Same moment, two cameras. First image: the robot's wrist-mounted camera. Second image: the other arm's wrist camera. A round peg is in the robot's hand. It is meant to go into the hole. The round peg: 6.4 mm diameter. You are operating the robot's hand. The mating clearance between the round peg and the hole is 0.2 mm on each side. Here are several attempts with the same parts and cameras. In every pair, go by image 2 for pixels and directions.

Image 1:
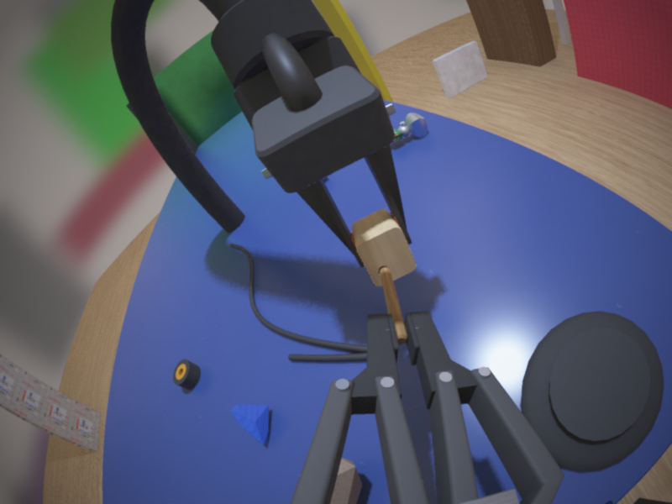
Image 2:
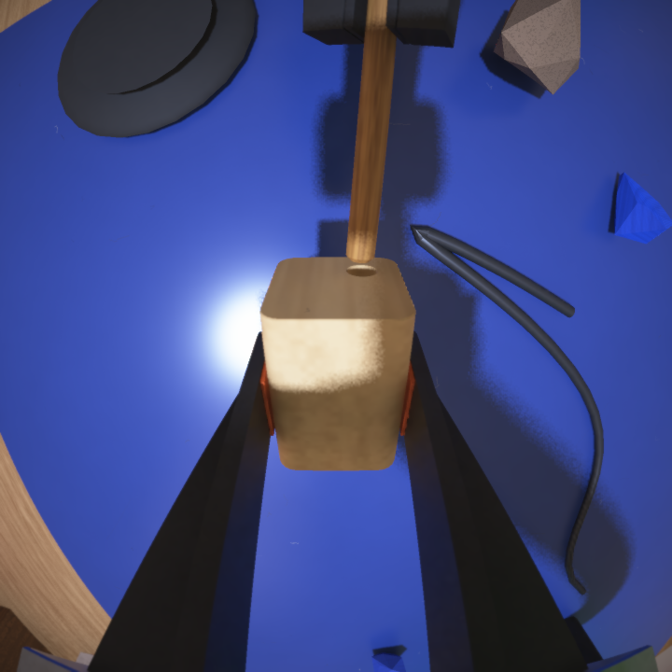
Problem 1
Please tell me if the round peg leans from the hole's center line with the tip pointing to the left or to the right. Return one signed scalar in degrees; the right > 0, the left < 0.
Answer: -4
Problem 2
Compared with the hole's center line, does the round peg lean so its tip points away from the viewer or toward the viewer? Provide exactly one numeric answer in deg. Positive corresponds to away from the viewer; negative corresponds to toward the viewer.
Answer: -2

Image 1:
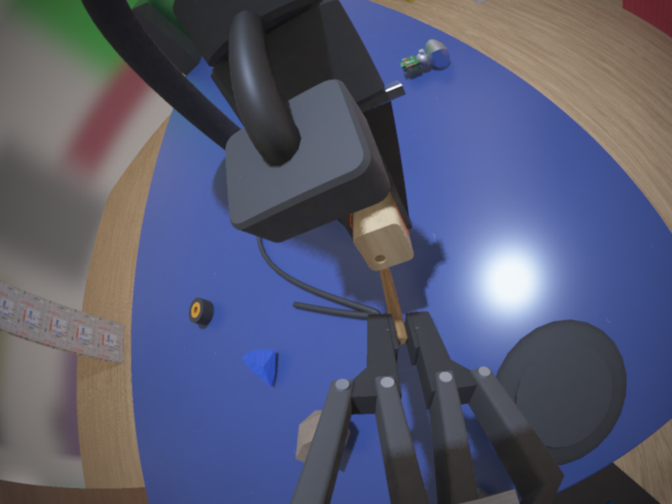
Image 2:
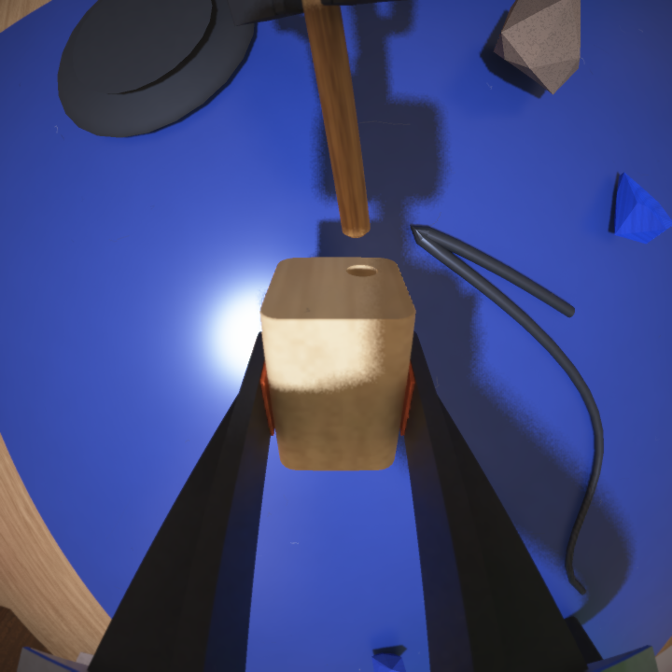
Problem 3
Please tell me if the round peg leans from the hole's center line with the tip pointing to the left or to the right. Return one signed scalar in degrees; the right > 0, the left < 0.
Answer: 7
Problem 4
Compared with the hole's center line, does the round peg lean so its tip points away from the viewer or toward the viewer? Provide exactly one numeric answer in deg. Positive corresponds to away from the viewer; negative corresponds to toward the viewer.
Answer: 16
